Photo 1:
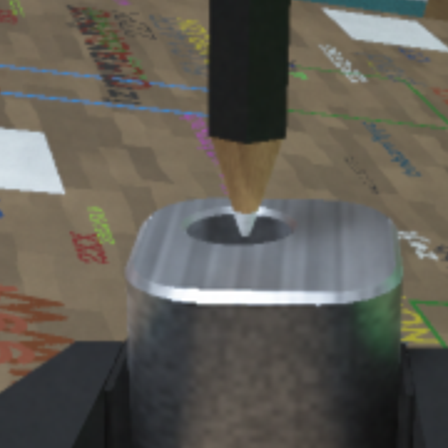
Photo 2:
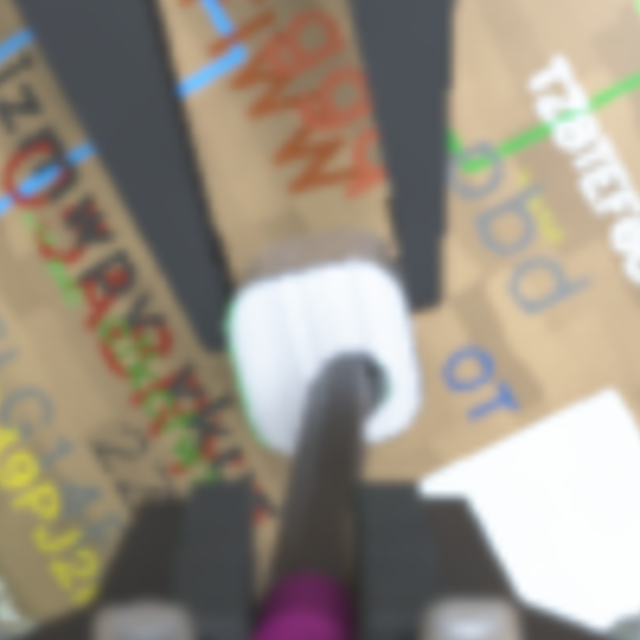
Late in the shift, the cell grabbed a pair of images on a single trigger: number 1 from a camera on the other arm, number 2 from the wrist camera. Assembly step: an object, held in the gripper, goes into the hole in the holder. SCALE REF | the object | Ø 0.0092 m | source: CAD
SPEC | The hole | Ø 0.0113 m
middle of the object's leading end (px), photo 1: [245, 234]
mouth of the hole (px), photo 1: [238, 225]
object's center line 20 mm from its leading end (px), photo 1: [249, 48]
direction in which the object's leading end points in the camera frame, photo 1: [-0.03, 0.93, 0.36]
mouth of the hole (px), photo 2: [352, 387]
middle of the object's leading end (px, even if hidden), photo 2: [342, 368]
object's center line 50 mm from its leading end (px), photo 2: [330, 460]
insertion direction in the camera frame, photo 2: [0.02, -0.34, 0.94]
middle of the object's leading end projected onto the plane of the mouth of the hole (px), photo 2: [342, 368]
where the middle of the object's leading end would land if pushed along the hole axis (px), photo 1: [245, 235]

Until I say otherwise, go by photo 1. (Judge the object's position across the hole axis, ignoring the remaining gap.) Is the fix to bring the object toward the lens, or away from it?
Away from the lens, 3.3 mm.

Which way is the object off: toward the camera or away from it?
Toward the camera, 3.3 mm.

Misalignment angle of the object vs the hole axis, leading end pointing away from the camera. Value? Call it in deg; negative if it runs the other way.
2

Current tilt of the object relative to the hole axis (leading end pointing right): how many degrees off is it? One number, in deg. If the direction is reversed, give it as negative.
-1

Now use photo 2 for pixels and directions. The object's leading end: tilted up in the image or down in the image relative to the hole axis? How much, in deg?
down, 1°

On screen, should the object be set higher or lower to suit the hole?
lower

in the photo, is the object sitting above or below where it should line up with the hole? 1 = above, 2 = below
1
